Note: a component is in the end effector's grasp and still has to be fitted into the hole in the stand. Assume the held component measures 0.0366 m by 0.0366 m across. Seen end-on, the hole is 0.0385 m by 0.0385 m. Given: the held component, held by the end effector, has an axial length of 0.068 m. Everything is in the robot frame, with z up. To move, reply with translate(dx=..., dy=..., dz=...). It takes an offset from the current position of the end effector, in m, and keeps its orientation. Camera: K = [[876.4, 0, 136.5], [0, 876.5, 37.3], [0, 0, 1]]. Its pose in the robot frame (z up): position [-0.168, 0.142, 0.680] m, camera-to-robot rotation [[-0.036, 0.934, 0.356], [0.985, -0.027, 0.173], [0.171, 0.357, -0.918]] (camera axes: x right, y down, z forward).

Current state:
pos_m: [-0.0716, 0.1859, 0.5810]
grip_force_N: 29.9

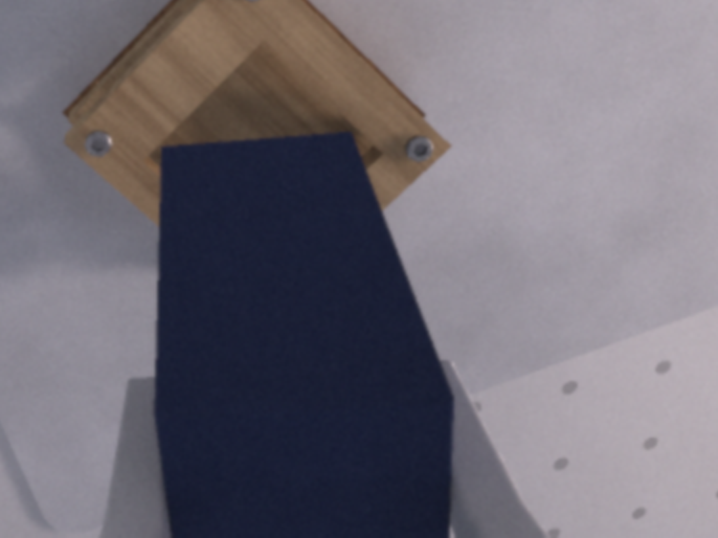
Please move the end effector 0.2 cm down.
translate(dx=0.0000, dy=0.0000, dz=-0.0020)
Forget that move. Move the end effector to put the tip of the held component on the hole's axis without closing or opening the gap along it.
translate(dx=-0.0042, dy=0.0040, dz=0.0000)
